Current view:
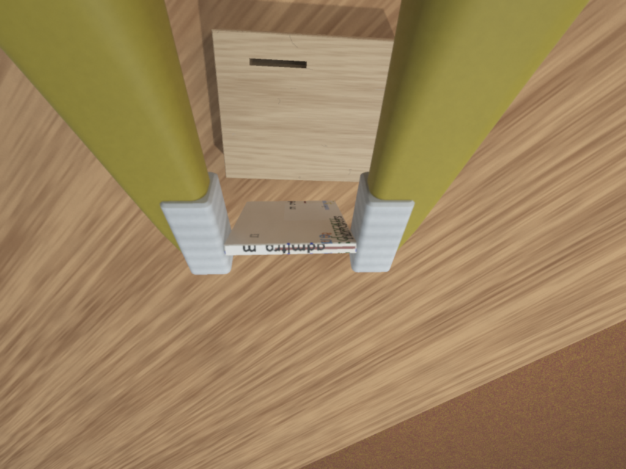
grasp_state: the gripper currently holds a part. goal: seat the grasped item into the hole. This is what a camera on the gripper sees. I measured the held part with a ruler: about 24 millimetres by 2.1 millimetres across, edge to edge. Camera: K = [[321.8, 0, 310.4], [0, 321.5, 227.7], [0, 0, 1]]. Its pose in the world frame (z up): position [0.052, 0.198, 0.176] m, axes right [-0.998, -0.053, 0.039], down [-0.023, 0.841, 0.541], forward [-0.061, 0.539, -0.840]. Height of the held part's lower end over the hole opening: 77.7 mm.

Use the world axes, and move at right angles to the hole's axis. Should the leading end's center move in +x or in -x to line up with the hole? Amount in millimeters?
+x, 7.1 mm

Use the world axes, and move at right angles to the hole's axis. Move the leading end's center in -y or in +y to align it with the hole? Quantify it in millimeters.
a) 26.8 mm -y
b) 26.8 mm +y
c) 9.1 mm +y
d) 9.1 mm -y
a

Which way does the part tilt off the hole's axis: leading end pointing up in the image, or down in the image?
Down

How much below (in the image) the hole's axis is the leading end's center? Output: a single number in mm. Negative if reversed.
+27.2

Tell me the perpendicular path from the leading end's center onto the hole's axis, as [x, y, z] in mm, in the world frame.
[7.1, -26.8, 0.0]

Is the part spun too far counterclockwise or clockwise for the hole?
Counterclockwise

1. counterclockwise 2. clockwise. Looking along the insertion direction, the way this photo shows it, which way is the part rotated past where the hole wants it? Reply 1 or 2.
1

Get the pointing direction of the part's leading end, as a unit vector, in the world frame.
[0.01, 0.24, -0.97]
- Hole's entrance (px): [278, 63]
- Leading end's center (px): [291, 204]
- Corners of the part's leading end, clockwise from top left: [247, 201], [334, 200], [334, 207], [247, 208]
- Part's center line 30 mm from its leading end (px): [291, 245]
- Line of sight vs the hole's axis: 6°
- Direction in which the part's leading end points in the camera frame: [-0.06, -0.32, 0.94]
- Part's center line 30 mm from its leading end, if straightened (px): [289, 277]
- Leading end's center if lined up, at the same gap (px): [262, 100]
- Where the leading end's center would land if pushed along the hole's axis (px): [293, 126]
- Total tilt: 14°
